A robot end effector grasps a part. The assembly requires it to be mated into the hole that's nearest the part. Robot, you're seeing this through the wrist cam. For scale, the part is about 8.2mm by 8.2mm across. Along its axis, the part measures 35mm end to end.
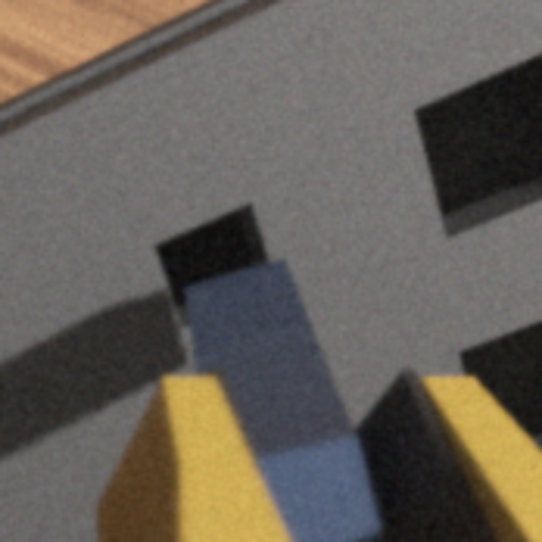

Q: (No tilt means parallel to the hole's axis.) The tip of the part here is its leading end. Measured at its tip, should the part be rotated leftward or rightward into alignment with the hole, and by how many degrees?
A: Leftward, 13.3°
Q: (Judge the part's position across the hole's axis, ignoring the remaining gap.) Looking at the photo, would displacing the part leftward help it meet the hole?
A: Yes
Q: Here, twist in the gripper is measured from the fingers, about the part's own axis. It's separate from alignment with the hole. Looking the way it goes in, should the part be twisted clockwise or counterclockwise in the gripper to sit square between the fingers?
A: It should be twisted clockwise in the gripper.
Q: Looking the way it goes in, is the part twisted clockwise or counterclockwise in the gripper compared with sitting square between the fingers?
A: It's twisted counterclockwise in the gripper.
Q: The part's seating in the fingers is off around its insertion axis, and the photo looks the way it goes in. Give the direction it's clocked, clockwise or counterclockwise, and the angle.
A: counterclockwise, 25.4°
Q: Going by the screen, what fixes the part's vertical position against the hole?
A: Bring it higher
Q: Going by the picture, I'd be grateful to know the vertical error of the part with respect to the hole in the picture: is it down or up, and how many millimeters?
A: Down, 3 mm
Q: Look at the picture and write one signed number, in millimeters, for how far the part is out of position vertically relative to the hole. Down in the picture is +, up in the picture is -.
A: +3 mm
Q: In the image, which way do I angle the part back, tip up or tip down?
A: Tip down
